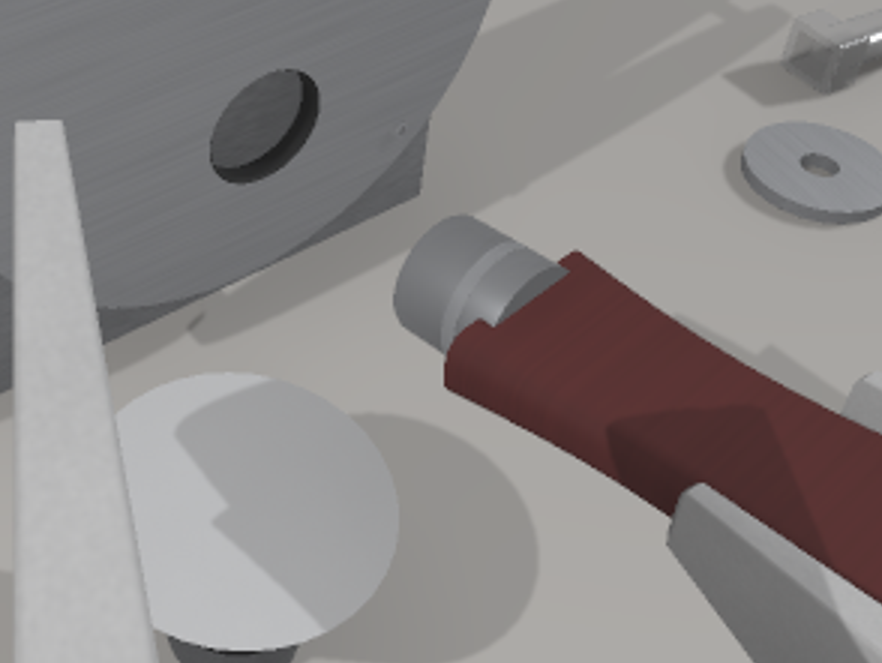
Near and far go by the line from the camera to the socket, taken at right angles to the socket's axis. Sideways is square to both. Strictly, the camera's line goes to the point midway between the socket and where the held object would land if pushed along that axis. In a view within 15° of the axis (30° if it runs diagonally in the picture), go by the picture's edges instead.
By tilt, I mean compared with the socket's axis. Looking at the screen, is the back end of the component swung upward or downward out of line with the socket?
upward
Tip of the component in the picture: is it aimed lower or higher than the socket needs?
lower
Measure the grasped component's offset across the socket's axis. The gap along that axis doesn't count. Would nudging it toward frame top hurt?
Yes
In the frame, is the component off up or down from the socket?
up
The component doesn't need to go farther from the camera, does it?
Yes, it does.
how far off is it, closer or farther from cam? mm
closer, 2.2 mm
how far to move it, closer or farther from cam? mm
farther, 2.2 mm
